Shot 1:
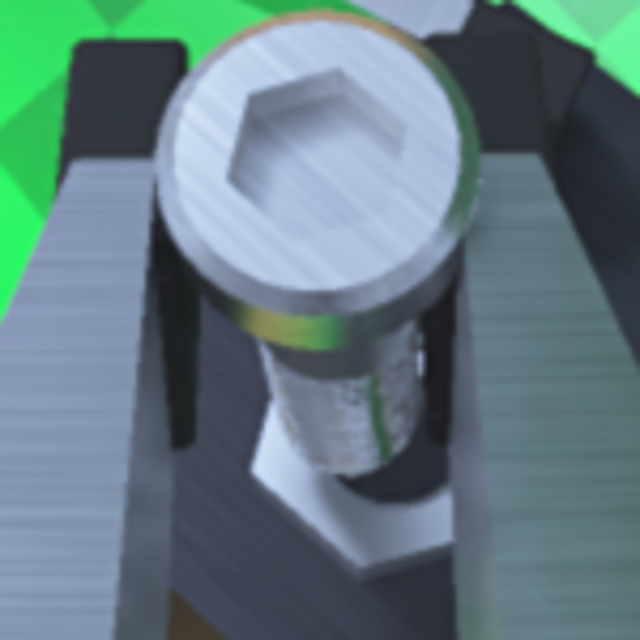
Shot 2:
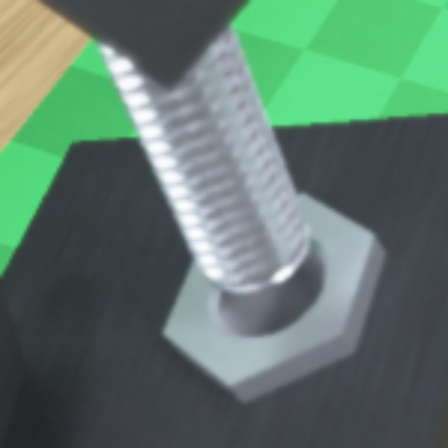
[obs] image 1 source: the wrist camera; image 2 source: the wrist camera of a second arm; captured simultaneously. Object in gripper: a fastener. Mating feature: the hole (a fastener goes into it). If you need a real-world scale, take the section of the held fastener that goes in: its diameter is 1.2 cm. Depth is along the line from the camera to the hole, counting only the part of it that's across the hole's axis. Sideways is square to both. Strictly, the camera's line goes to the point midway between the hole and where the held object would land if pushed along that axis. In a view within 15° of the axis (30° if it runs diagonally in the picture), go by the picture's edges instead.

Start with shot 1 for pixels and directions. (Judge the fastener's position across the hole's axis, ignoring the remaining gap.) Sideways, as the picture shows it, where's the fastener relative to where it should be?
Too far left
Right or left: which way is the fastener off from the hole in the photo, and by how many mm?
Left, 4.1 mm
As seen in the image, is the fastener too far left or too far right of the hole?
Too far left
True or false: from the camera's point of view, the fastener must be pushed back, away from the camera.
True
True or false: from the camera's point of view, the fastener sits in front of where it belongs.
True
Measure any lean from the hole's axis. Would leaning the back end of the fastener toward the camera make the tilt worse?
Yes
